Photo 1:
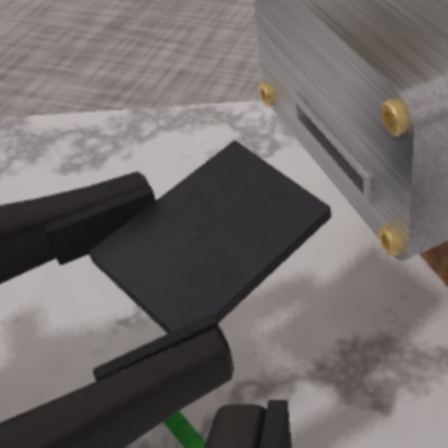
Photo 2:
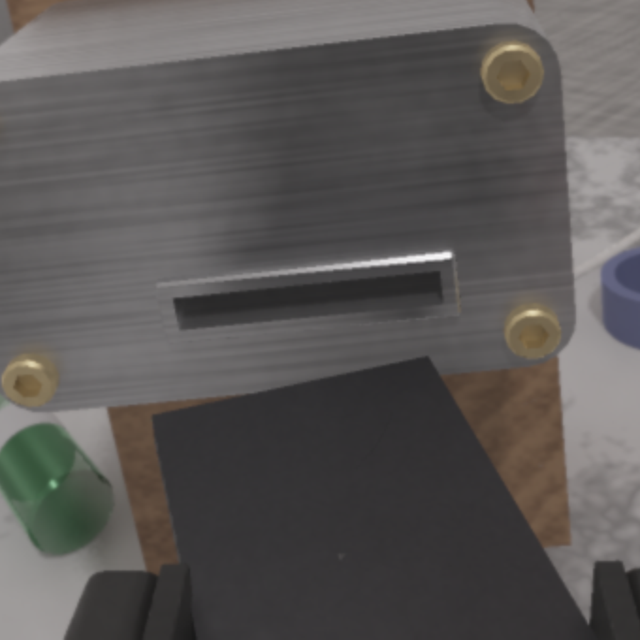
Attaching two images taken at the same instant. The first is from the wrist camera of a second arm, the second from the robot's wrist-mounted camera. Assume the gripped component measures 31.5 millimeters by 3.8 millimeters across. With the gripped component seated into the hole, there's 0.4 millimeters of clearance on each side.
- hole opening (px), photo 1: x=327, y=146
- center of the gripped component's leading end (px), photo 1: x=281, y=176
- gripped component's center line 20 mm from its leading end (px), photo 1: x=216, y=231
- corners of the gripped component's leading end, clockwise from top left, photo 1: x=234, y=139, x=331, y=206, x=332, y=216, x=237, y=149
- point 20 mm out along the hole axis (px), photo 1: x=248, y=175
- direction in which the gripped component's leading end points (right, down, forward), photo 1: [0.65, -0.54, 0.53]
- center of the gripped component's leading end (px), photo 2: x=294, y=396
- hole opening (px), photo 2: x=307, y=301
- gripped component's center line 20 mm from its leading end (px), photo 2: x=347, y=530
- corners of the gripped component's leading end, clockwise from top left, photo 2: x=150, y=413, x=427, y=354, x=426, y=380, x=154, y=441
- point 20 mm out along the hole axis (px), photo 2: x=295, y=399
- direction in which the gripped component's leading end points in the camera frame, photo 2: [-0.30, -0.41, 0.86]
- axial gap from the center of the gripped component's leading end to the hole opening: 0.012 m
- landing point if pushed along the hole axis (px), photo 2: x=302, y=340
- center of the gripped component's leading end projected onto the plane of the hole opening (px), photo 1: x=325, y=159
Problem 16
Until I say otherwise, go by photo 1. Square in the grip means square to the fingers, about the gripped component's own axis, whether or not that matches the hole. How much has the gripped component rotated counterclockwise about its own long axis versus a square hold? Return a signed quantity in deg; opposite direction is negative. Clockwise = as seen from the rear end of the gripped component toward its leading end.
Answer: -1.0
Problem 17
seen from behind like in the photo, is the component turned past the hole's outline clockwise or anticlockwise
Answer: clockwise
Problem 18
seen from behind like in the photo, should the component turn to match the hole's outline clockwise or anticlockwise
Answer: anticlockwise
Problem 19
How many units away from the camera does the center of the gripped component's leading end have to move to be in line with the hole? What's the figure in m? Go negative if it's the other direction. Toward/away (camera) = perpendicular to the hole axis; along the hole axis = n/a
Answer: -0.005
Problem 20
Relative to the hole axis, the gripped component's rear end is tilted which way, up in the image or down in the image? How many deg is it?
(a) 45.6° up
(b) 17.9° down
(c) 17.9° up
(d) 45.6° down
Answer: b
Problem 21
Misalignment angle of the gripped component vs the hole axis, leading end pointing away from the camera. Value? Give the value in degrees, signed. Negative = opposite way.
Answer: 8.0
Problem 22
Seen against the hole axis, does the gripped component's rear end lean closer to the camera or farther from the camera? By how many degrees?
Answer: 8.0° closer
